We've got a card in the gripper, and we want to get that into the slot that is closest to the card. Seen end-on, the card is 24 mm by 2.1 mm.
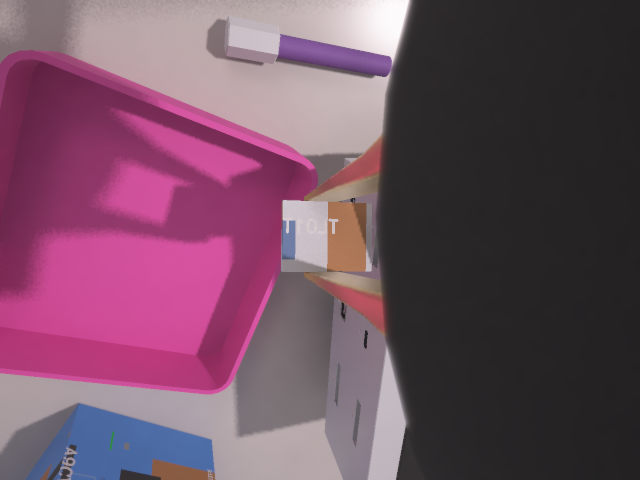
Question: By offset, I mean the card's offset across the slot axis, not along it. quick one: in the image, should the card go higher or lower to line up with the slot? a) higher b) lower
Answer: a
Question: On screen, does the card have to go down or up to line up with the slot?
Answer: Up
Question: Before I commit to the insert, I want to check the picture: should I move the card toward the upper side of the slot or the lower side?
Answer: Move it toward the upper side in the picture.
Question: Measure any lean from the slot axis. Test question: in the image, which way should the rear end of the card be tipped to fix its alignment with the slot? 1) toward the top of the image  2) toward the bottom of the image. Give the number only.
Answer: 2
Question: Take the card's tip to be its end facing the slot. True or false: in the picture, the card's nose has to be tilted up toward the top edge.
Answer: True
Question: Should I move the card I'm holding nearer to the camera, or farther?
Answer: I should move it farther.
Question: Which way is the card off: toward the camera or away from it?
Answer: Toward the camera, 2 mm.
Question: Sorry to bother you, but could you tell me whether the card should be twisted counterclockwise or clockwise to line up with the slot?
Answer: Clockwise
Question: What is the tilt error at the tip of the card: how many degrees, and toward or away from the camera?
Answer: 3.0° toward the camera
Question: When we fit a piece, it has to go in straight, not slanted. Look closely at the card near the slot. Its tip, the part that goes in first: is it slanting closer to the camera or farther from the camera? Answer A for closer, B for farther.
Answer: A
